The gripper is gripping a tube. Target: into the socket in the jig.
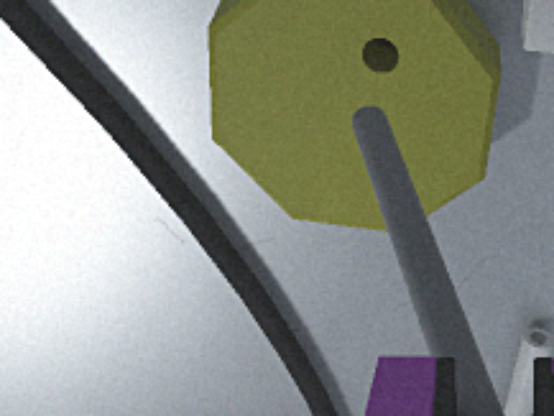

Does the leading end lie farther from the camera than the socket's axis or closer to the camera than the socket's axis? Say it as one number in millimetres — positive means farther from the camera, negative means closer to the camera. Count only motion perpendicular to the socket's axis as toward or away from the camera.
0.8
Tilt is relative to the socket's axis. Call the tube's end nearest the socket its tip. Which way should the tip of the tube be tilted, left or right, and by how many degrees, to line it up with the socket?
Right, 13 degrees
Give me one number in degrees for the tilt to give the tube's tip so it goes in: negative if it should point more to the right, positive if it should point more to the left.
-13°
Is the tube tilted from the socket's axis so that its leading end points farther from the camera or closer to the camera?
farther
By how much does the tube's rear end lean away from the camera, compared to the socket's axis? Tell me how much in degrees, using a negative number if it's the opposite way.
-5
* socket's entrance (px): (380, 55)
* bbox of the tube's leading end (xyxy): [351, 105, 387, 139]
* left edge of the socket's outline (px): (362, 51)
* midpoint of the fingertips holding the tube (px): (495, 412)
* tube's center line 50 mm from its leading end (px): (415, 247)
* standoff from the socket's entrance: 30.4 mm
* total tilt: 14 deg
